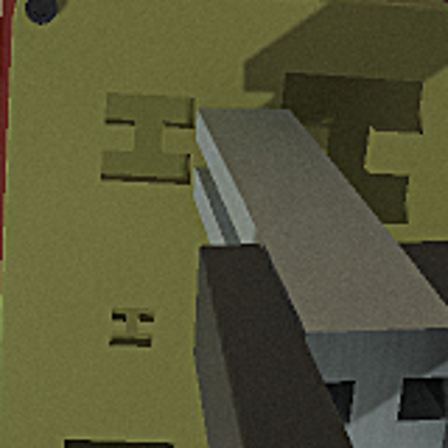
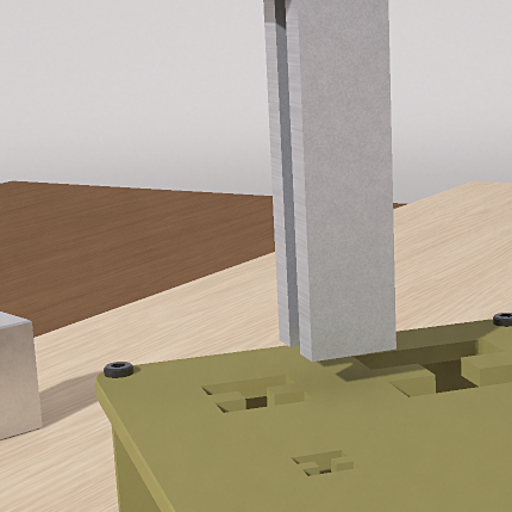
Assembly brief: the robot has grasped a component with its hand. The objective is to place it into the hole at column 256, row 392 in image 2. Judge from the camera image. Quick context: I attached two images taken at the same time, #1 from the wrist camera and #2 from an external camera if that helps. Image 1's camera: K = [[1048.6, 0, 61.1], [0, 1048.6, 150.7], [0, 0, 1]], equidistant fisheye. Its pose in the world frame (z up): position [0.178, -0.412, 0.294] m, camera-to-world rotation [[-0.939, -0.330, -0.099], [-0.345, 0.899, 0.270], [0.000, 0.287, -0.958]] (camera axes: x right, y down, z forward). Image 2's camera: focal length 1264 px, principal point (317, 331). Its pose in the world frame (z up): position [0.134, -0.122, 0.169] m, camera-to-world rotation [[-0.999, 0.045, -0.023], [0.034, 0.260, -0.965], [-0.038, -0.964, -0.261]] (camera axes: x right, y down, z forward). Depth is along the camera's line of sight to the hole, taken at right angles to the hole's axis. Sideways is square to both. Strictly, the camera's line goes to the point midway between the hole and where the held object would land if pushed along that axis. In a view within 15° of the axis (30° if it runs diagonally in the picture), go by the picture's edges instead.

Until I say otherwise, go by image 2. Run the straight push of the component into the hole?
Not yet. Roll the component 3° clockwise, as seen from its rear end. Shift the component 17 mm left and 6 mm toward the camera. Then push it straight in.
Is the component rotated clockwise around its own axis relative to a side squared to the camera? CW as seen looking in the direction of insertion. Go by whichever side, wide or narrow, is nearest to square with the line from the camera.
No
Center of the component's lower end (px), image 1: (241, 153)
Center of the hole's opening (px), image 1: (149, 139)
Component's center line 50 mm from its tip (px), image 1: (293, 248)
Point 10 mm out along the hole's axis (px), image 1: (153, 153)
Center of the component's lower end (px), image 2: (336, 344)
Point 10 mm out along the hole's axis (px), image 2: (253, 344)
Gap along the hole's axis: 8 mm
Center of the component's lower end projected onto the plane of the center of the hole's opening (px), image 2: (338, 380)
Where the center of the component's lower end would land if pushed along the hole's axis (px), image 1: (234, 142)
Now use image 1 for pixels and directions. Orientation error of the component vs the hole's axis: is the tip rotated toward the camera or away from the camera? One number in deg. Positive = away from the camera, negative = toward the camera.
0
